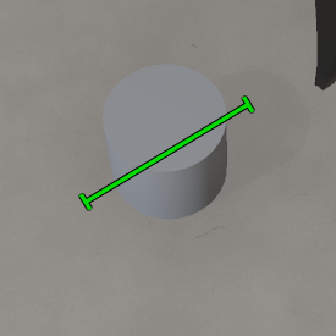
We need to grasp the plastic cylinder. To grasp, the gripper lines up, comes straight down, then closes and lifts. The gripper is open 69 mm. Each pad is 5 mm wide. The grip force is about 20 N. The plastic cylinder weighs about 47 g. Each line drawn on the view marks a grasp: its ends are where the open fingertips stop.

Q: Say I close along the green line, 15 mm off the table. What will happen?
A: It's held firmly, and lifts cleanly.
